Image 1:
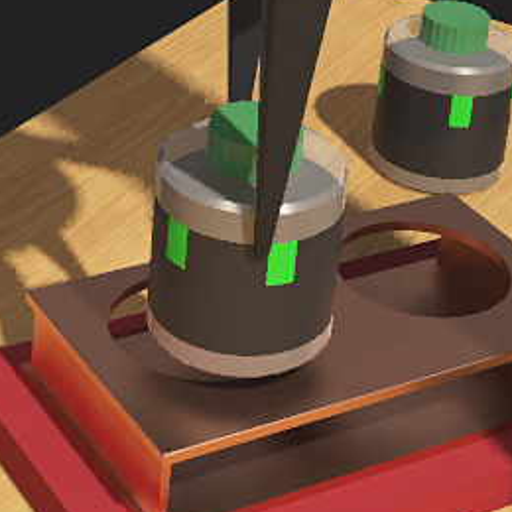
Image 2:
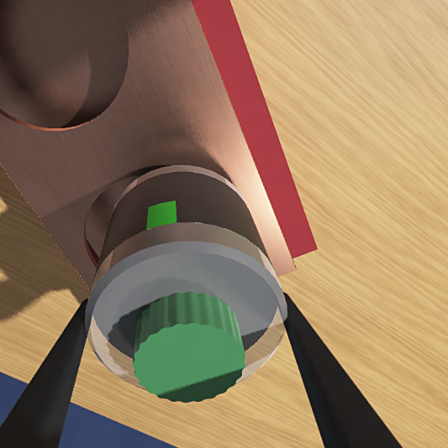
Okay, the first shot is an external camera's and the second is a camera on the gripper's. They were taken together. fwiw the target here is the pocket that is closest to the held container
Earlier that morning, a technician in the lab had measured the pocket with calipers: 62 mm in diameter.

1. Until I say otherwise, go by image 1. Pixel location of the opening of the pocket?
(203, 324)
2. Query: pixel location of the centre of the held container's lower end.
(238, 324)
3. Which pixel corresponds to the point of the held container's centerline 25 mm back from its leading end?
(244, 256)
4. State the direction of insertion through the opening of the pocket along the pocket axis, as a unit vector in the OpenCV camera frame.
[-0.11, 0.94, 0.32]
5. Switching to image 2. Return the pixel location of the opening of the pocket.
(153, 239)
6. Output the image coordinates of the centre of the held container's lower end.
(180, 229)
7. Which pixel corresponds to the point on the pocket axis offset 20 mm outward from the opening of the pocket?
(150, 264)
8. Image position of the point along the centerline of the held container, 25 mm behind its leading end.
(183, 263)
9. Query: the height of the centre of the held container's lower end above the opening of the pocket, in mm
8.1
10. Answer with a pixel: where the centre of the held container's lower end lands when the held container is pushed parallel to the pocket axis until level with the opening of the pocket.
(180, 220)
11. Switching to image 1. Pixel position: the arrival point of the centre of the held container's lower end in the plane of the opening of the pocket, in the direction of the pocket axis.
(236, 346)
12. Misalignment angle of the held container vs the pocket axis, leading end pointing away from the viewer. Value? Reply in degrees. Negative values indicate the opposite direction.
1
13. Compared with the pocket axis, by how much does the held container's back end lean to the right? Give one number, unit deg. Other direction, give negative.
-1
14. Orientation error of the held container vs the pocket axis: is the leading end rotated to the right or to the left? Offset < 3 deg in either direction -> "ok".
ok
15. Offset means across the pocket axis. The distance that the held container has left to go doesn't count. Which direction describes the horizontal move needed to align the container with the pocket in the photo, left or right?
Left
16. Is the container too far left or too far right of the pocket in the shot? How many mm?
Right, 11.2 mm
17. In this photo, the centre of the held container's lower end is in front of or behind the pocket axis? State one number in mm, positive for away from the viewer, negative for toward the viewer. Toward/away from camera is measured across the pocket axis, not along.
-10.6
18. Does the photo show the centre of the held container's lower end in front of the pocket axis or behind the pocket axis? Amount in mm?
10.6 mm in front
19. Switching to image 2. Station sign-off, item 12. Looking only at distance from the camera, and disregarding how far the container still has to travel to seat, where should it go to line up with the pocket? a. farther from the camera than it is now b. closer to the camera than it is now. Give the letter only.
a
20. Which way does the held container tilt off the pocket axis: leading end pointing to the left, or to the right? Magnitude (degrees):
1 deg left
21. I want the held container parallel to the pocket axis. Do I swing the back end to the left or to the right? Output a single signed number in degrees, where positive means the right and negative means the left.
-1
